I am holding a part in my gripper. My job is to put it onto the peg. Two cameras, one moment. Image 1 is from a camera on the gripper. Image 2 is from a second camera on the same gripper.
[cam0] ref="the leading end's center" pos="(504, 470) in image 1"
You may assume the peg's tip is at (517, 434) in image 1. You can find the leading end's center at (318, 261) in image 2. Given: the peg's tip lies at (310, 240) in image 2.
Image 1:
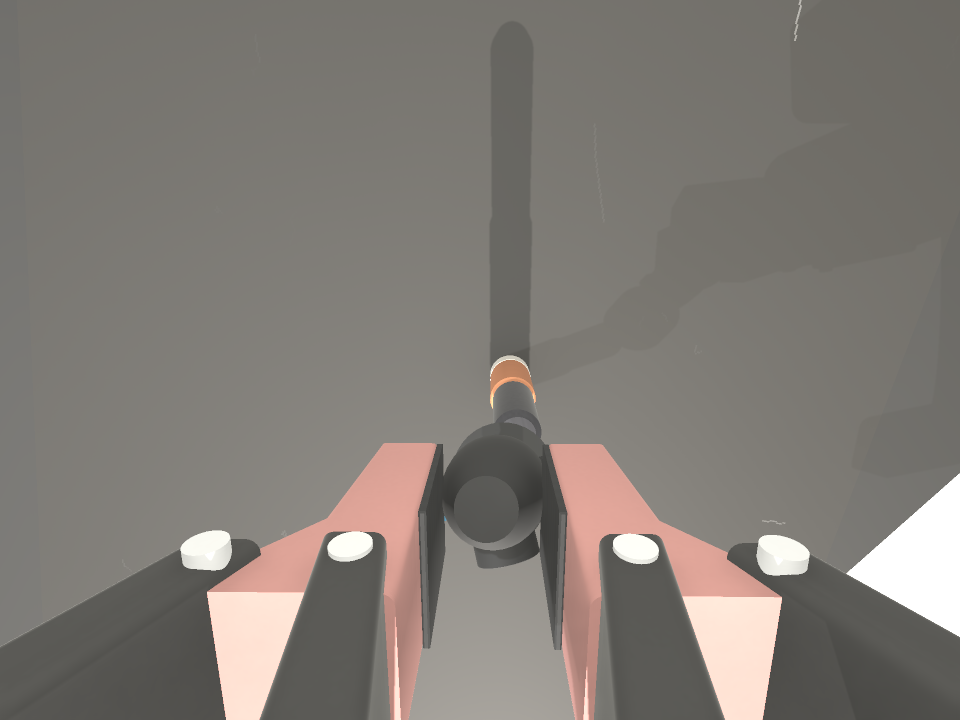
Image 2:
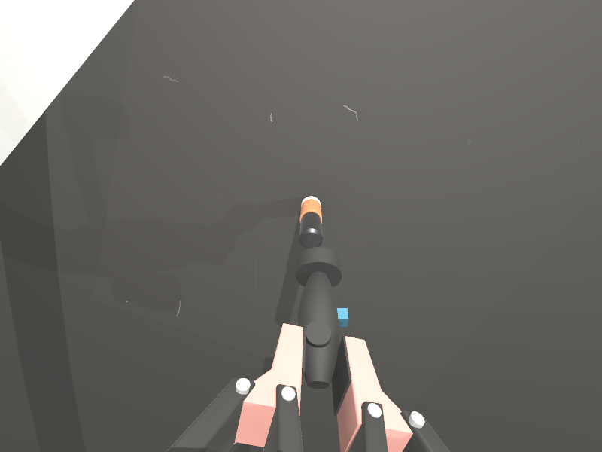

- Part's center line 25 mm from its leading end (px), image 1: (500, 479)
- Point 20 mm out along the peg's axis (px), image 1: (520, 459)
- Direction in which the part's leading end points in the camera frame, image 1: [0.08, 0.13, 0.99]
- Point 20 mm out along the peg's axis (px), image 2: (310, 253)
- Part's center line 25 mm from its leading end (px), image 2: (318, 297)
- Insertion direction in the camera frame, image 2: [0.03, -0.37, 0.93]
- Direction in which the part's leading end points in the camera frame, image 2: [0.05, -0.68, 0.73]
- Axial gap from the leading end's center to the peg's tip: 27.6 mm
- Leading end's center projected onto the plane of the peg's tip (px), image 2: (317, 242)
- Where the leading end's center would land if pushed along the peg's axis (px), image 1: (503, 434)

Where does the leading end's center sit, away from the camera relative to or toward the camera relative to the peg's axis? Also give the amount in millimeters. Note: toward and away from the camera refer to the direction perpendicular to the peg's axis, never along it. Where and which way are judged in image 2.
1.5 mm away

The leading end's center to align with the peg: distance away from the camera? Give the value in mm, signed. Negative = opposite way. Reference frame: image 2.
-1.5

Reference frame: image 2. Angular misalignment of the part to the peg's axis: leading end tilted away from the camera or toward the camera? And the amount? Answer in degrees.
21° toward

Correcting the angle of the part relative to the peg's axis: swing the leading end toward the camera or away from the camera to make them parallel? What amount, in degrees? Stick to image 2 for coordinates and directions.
21° away
